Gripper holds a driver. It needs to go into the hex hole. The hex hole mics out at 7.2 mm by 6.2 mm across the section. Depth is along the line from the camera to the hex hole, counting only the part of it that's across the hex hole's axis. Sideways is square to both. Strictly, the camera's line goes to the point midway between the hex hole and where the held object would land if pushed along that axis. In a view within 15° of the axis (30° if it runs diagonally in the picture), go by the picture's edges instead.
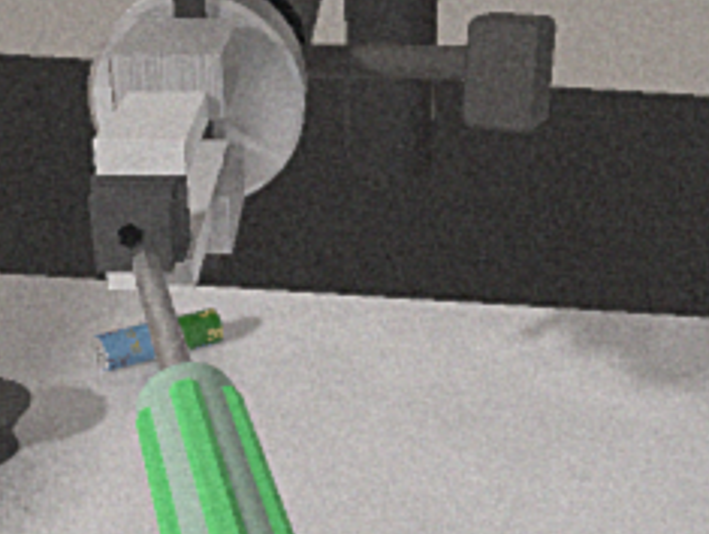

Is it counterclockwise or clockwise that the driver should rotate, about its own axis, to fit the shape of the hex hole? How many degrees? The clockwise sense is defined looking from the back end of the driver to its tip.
Unclear from this view: probably between 17° clockwise and 11° counterclockwise. A closer look or another angle would help.

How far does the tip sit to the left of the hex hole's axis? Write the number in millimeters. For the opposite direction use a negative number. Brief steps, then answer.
Tip at (144, 262), hex hole at (131, 236)
Gap along the axis ≈ 7.1 mm
Pushed straight in, it lands at (149, 251)
Its miss has a component of 22.3 px right
Scale that way ≈ 4.14 px/mm
Offset = 22.3 / 4.14 = 5.4 mm
Final answer: -5.4

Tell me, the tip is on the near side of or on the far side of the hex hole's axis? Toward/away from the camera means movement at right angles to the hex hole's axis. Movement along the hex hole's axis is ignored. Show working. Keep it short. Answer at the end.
Tip at (144, 262), hex hole at (131, 236)
Gap along the axis ≈ 7.1 mm
Pushed straight in, it lands at (149, 251)
Its miss has a component of 6.5 px to the far side
Scale that way ≈ 3.68 px/mm
Offset = 6.5 / 3.68 = 1.8 mm
Final answer: Far side

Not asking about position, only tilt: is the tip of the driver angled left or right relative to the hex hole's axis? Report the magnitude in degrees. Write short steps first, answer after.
Tip at (144, 262)
50 mm back along its center line: (176, 370)
If it were straight, that would be at (106, 356)
The difference has a component of 70.6 px right
At about 5.0 px/mm, that's 70.6 / 5.0 = 14.1 mm
Its back end leans asin(14.1 / 50) = 16° that way, so its tip points left
Final answer: 16° left

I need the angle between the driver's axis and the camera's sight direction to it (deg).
28

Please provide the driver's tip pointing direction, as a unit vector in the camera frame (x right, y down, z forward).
[-0.33, -0.49, 0.81]
